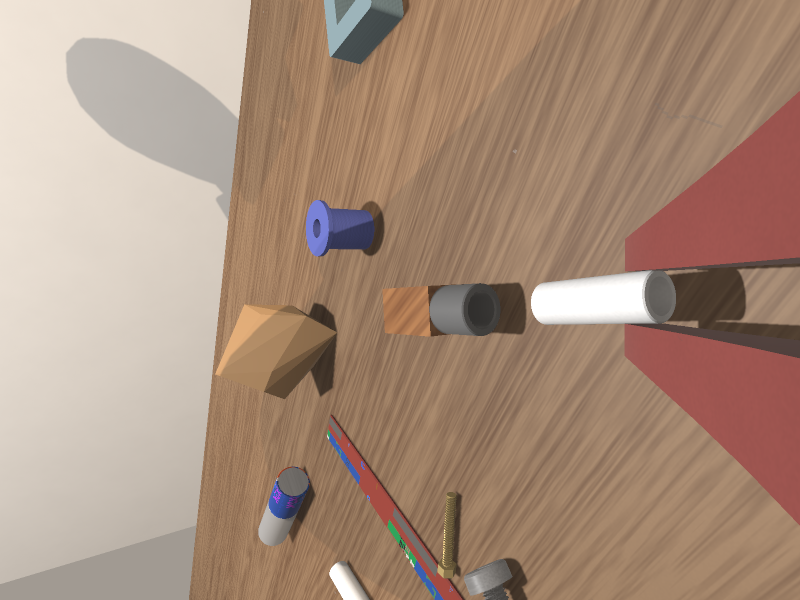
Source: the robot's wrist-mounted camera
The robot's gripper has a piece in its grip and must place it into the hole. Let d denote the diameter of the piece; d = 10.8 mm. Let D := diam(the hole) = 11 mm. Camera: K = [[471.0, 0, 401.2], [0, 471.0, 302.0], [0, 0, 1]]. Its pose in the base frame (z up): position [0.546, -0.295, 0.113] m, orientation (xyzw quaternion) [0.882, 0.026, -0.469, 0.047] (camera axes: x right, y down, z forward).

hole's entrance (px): (482, 309)
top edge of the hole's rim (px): (482, 291)
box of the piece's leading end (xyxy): [531, 282, 562, 324]
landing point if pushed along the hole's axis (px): (474, 304)
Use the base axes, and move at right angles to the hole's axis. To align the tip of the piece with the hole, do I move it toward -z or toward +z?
-z
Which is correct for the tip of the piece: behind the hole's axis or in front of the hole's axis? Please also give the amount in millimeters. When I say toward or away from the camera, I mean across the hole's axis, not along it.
in front, 3 mm
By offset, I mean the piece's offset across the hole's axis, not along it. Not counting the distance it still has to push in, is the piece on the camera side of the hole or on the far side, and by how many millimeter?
On the camera side, 3 mm.
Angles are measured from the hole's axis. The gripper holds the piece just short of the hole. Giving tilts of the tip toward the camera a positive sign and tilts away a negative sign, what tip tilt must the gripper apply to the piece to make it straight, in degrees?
+5°
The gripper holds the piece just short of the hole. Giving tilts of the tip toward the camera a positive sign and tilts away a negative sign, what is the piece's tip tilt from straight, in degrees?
-5°
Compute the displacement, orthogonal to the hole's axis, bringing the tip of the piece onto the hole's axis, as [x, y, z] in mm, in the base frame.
[0.2, -1.8, -3.2]
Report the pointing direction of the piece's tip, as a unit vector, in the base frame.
[-0.99, -0.15, -0.09]
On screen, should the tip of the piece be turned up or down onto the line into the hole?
up
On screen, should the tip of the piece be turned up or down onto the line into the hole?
up
